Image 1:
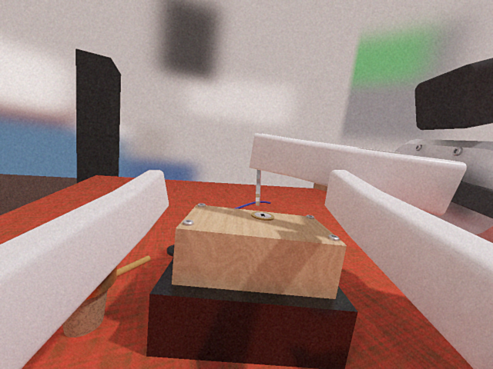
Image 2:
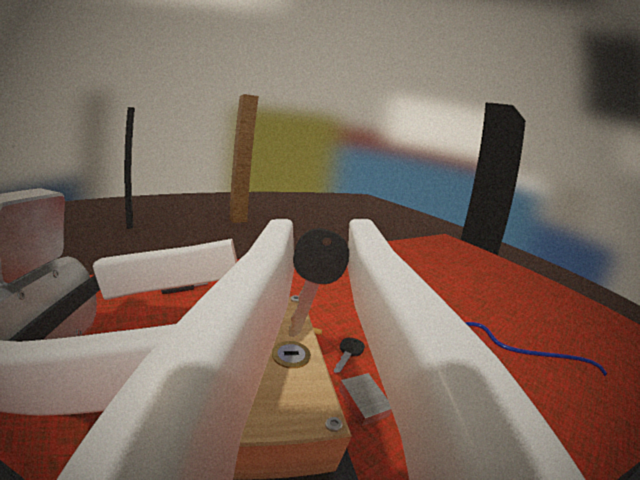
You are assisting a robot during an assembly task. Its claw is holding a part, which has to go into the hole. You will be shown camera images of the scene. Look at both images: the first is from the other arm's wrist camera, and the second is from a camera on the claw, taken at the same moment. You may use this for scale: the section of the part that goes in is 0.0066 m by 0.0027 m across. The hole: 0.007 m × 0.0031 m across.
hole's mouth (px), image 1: (262, 215)
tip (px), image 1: (257, 205)
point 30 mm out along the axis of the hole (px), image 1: (268, 176)
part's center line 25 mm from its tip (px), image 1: (258, 172)
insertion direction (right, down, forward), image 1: [-0.12, 0.98, 0.15]
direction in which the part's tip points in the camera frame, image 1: [-0.05, 0.99, -0.10]
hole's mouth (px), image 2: (291, 353)
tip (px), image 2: (291, 334)
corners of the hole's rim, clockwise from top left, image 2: (283, 351), (298, 350), (299, 355), (284, 355)
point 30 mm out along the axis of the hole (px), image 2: (296, 298)
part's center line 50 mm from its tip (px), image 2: (330, 233)
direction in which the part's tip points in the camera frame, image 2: [-0.34, 0.92, 0.19]
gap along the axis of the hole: 7.0 mm
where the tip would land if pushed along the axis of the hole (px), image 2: (290, 346)
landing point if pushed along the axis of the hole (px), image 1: (256, 214)

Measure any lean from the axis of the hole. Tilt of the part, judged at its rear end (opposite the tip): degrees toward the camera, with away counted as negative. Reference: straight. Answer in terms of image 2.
-6.3°

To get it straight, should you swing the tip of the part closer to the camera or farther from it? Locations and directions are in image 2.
farther

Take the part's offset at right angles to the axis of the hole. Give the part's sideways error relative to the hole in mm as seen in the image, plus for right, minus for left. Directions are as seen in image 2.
-0.9 mm

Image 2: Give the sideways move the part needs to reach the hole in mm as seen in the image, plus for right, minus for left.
+0.9 mm

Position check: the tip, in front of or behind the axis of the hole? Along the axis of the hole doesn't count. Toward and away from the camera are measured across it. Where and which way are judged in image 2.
behind

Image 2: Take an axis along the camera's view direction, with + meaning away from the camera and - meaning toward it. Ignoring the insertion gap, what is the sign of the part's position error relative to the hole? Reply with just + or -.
+

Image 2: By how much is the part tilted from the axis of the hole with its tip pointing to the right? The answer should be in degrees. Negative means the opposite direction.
-13.0
